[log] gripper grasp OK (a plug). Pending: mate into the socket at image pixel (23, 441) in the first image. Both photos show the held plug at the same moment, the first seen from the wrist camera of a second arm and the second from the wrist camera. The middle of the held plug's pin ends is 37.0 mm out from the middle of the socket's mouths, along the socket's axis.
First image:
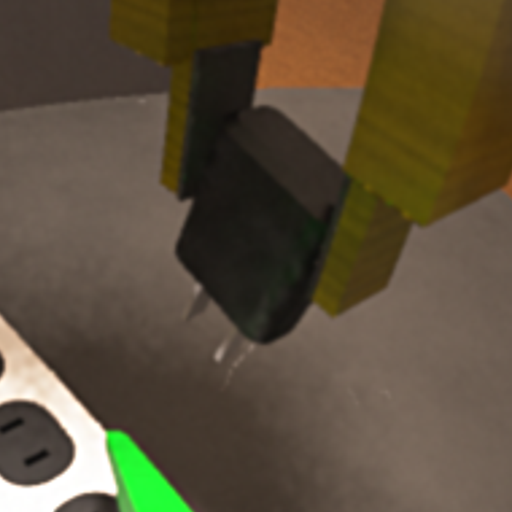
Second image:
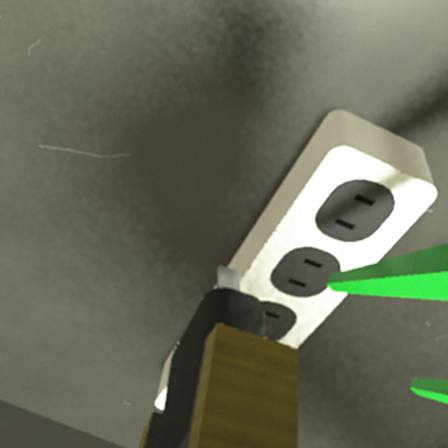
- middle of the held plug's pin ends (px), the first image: (208, 334)
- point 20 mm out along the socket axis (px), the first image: (22, 392)
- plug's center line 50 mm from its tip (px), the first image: (288, 179)
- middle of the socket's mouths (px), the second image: (305, 273)
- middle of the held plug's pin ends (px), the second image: (220, 286)
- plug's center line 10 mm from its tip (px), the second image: (218, 310)
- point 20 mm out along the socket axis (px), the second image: (305, 316)
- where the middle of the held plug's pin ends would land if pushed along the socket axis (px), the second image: (234, 201)
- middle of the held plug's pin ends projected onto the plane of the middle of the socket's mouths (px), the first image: (183, 431)
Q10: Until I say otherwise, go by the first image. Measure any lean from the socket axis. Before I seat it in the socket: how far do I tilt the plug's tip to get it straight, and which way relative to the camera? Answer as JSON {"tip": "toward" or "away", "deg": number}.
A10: {"tip": "toward", "deg": 9}
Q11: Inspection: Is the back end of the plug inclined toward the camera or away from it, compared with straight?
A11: The back end is inclined 9° toward the camera.
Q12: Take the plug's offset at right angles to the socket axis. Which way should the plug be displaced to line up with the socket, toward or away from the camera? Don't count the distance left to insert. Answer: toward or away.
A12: toward
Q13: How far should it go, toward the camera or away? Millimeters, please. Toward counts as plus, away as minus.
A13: +10.9 mm
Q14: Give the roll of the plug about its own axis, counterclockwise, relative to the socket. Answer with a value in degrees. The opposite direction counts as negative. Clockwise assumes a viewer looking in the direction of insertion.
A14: 0
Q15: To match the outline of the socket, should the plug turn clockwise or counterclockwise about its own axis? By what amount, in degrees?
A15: 0 degrees
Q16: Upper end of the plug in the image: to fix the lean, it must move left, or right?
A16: left
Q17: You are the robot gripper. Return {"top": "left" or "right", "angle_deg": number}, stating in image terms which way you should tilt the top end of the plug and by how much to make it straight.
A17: {"top": "left", "angle_deg": 8}
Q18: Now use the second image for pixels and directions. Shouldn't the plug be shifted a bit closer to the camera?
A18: No
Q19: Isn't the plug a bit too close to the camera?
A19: Yes
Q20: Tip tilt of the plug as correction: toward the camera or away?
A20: As correction, the tip should be tilted 11° toward the camera.
